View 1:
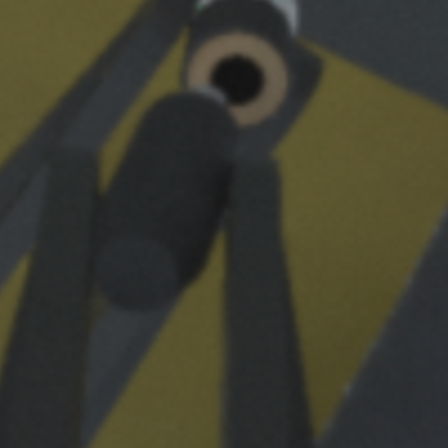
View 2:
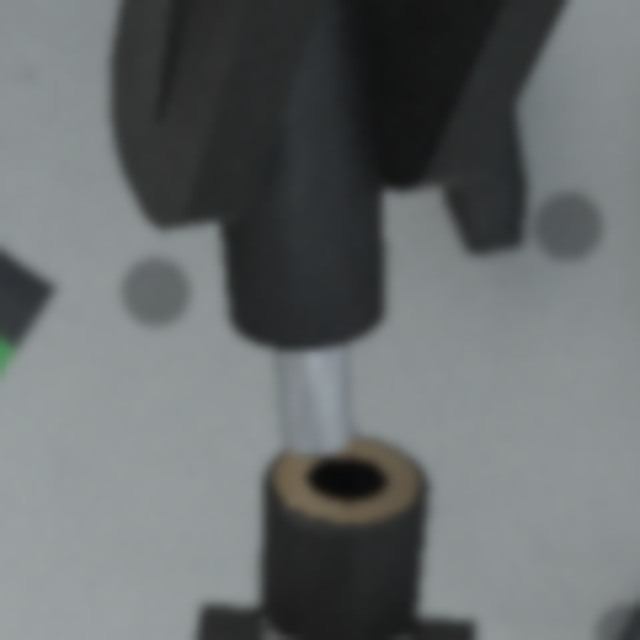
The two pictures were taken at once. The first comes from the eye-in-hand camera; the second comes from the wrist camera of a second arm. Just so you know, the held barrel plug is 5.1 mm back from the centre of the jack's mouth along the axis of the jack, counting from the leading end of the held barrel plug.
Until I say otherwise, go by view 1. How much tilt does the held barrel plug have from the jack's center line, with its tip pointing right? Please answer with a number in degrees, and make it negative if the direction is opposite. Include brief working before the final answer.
Tip at [203, 106]
30 mm back along its center line: [160, 213]
If it were straight, that would be at [187, 229]
The difference has a component of 28.5 px left
At about 10.94 px/mm, that's 28.5 / 10.94 = 2.6 mm
Its tail end leans asin(2.6 / 30) = 5° that way, so its tip points right
Answer: 5
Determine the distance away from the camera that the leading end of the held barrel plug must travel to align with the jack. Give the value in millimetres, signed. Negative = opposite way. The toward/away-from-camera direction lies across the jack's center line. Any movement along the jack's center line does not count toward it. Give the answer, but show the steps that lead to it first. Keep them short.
View 1: tip at [203, 106], jack at [237, 80]
View 2: tip at [316, 442], jack at [346, 479]
Let g be the gap along the axis, d the offset away from view 1's camera, and s the offset to the right in view 1
s ≈ -3.4 mm
In view 1 it looks 3.1 mm out along the axis: 0.37 g + 0.93 d + 0.02 s = 3.1
In view 2 it looks 2.5 mm out along the axis: 0.82 g - 0.51 d + 0.27 s = 2.5
Solving: g = 5.0 mm, d = 1.4 mm
Answer: -1.4
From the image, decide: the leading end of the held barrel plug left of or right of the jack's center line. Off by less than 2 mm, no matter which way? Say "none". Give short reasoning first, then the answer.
Tip at [203, 106], jack at [237, 80]
Gap along the axis ≈ 5.1 mm
Pushed straight in, it lands at [205, 88]
Its miss has a component of 30.8 px left
Scale that way ≈ 9.11 px/mm
Offset = 30.8 / 9.11 = 3.4 mm
Answer: left
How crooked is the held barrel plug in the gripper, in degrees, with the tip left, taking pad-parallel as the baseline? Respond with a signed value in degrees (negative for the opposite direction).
-8
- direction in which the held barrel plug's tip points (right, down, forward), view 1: [0.11, -0.37, 0.92]
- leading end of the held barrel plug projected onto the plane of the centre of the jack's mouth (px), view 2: [313, 499]
